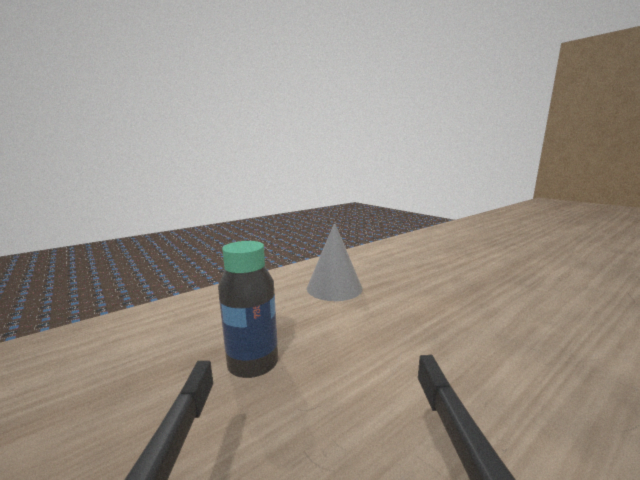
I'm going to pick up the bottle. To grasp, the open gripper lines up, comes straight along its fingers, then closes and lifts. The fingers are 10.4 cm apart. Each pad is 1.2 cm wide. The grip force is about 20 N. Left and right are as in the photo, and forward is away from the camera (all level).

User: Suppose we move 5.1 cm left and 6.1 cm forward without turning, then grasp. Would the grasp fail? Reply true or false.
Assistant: true
